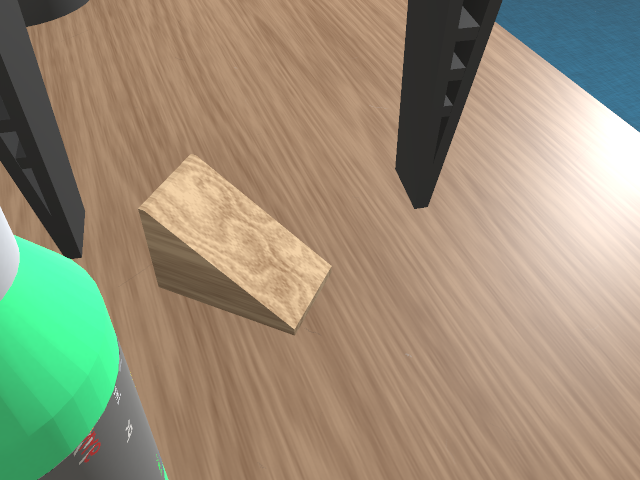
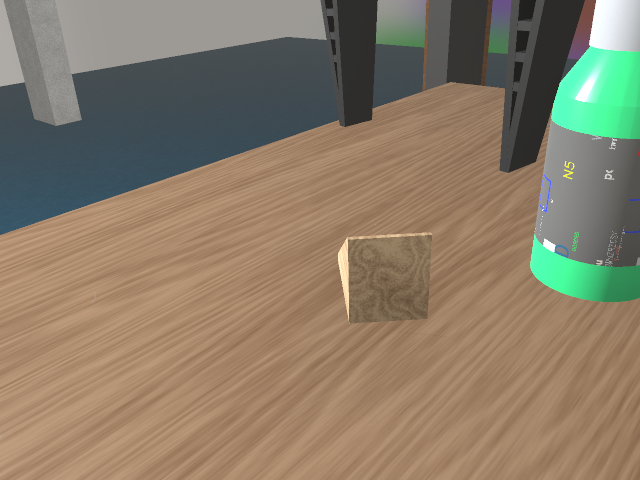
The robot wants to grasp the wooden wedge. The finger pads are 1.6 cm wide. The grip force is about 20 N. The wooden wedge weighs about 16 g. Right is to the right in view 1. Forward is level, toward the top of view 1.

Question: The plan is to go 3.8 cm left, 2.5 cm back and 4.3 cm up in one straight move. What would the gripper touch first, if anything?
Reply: Nothing
